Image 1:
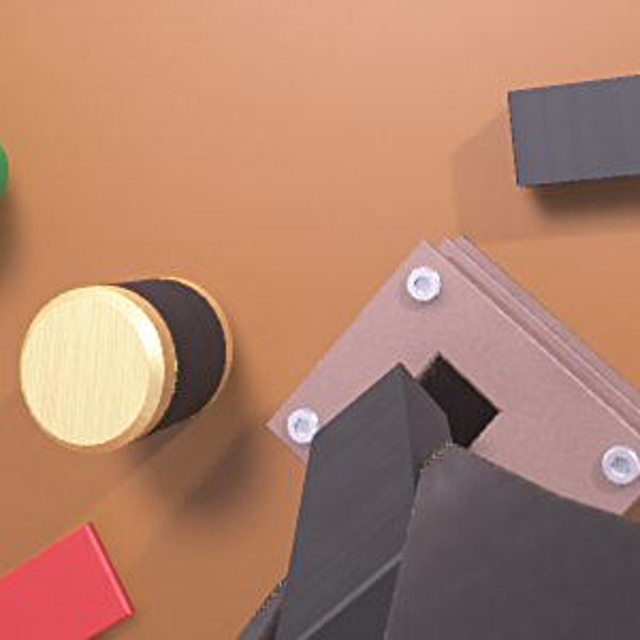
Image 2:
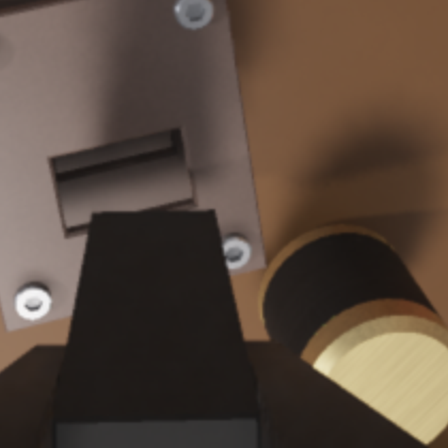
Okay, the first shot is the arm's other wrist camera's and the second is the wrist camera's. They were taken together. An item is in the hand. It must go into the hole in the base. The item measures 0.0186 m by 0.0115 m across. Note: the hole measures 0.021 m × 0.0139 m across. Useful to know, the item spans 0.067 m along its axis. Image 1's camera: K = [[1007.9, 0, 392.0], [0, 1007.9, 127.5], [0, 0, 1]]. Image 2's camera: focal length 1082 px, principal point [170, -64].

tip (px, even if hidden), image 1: [379, 424]
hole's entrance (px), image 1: [429, 428]
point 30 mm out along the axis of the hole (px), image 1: [380, 472]
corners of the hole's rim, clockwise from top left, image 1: [438, 354], [499, 412], [420, 503], [361, 444]
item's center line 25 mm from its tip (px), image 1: [380, 481]
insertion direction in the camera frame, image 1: [0.27, 0.08, 0.96]
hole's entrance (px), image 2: [124, 182]
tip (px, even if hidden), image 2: [154, 247]
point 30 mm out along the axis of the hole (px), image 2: [156, 294]
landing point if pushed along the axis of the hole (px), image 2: [143, 212]
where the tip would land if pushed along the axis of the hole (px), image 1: [396, 412]

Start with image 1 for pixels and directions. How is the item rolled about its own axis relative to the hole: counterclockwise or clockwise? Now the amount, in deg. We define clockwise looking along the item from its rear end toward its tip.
10 degrees clockwise

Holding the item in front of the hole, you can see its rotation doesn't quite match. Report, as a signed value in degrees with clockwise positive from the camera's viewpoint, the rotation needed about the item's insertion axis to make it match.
-10 degrees

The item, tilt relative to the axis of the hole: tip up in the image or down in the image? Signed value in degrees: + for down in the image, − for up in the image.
-6

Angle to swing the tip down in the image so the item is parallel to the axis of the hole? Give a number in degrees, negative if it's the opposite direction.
6

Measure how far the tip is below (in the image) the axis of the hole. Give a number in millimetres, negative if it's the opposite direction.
-2.5

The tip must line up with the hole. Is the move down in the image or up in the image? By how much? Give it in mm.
2.5 mm down

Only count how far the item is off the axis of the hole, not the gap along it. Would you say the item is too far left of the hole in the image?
Yes

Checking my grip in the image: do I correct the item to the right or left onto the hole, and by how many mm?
Right, 5.9 mm

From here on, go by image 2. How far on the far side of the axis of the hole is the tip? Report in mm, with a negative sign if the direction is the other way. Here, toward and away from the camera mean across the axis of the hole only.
6.2

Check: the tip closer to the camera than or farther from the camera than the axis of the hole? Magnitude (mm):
6.2 mm farther
